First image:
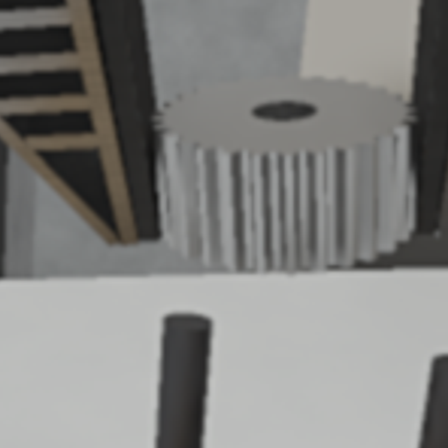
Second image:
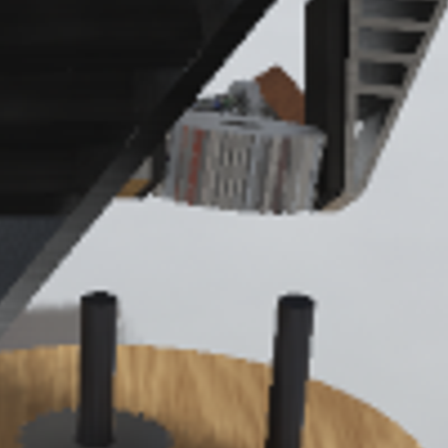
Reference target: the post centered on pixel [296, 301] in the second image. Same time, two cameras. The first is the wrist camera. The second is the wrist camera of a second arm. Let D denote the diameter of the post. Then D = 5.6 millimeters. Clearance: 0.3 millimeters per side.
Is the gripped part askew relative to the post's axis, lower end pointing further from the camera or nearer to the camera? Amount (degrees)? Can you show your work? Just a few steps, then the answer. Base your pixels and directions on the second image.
If it were straight, the gripped part would be seen about 70° from end-on
It's seen about 81° from end-on
Its upper end leans 81 - 70 = 11° further from the camera, so its lower end points nearer to the camera
Answer: nearer, 11°
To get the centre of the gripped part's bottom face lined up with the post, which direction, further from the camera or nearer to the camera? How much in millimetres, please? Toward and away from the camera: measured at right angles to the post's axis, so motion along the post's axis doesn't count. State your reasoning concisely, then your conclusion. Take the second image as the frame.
The second image: lower end at (228, 198), post at (296, 301)
The first image: lower end at (287, 219), post at (188, 320)
Let g be the gap along the axis, d the offset away from the second image's camera, and s the offset to the right in the second image
s ≈ -11.0 mm
In the second image it looks 14.4 mm out along the axis: 0.92 g + 0.38 d + 0.01 s = 14.4
In the first image it looks 10.5 mm out along the axis: 0.94 g - 0.31 d + 0.12 s = 10.5
Solving: g = 14.0 mm, d = 4.3 mm
Answer: nearer, 4.3 mm
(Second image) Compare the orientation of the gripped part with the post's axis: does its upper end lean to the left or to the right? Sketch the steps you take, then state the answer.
Lower end at (228, 198)
10 mm back along its center line: (238, 130)
If it were straight, that would be at (233, 132)
The difference has a component of 5.1 px to the right
At about 6.99 px/mm, that's 5.1 / 6.99 = 0.7 mm
Its upper end leans asin(0.7 / 10) = 4° that way, so its lower end points to the left
Answer: right
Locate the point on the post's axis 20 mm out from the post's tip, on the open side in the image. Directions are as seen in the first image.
(203, 134)
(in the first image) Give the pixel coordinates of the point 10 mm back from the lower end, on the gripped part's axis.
(284, 120)
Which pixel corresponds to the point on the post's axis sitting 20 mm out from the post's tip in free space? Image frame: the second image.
(308, 171)
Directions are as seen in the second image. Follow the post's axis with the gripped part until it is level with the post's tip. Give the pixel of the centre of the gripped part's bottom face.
(222, 286)
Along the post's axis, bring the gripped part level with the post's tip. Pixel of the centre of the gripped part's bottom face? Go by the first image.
(273, 353)
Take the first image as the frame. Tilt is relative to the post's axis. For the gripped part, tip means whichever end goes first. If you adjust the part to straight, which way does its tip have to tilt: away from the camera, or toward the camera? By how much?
Toward the camera, 9 degrees
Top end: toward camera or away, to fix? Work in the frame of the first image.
away
